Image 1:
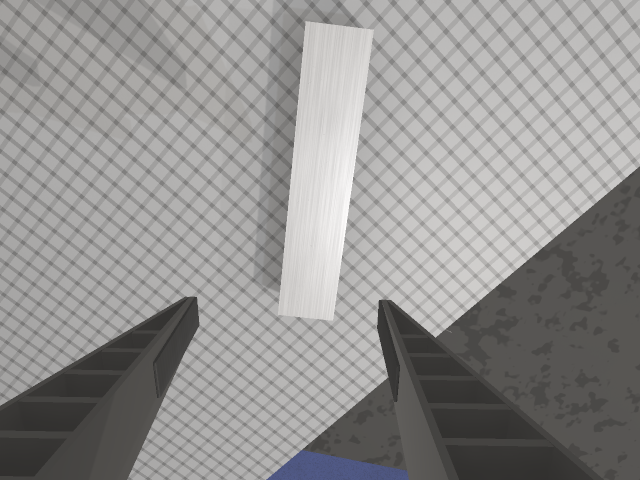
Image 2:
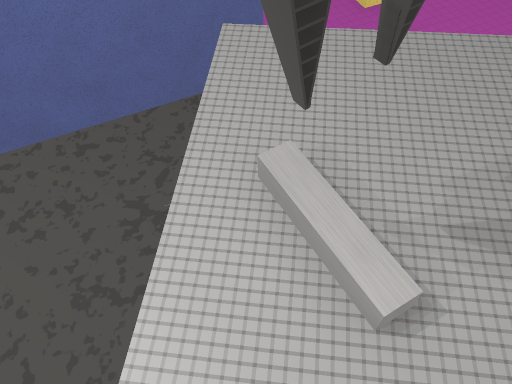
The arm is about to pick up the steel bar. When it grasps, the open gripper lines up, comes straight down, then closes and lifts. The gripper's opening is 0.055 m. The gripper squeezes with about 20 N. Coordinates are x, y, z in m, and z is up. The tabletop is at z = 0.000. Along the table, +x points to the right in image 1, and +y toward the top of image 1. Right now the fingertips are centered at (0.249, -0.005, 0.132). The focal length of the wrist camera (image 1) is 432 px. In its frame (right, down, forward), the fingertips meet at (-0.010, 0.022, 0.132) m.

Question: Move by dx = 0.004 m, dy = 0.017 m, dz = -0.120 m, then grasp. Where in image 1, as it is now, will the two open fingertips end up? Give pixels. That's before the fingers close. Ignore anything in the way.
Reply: (262, 181) and (361, 183)

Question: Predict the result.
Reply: It's held firmly, and lifts cleanly.

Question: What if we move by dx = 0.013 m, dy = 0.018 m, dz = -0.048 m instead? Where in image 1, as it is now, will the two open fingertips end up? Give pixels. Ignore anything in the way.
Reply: (258, 213) and (396, 215)

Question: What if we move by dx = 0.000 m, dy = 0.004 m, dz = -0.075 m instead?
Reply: (241, 227) and (359, 229)

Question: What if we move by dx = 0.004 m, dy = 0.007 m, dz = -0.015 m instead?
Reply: (219, 270) and (384, 273)

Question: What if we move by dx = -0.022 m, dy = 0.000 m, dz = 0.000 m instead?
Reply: (125, 310) and (304, 313)

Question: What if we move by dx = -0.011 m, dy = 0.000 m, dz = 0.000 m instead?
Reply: (161, 311) and (340, 313)

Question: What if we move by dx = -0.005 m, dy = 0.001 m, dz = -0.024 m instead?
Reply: (202, 277) and (355, 280)

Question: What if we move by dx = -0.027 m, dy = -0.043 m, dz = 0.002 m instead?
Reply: (127, 429) and (292, 432)
